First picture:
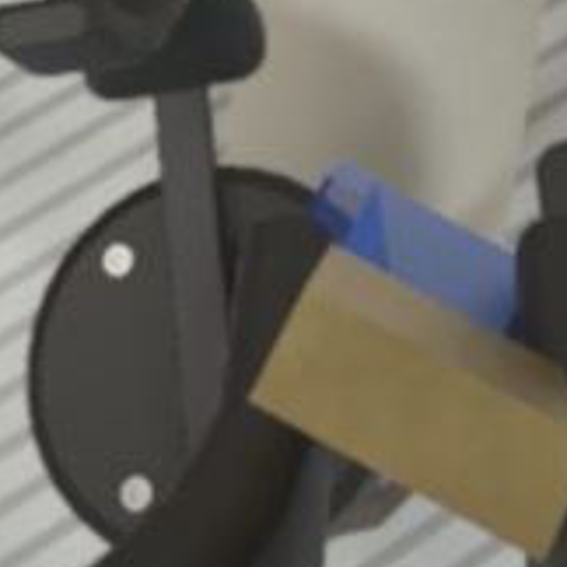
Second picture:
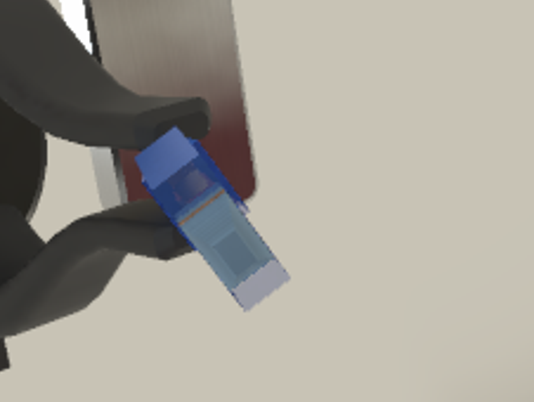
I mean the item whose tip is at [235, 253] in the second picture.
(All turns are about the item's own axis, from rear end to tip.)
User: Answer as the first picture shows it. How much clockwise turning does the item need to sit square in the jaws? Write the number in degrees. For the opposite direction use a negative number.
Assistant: -27
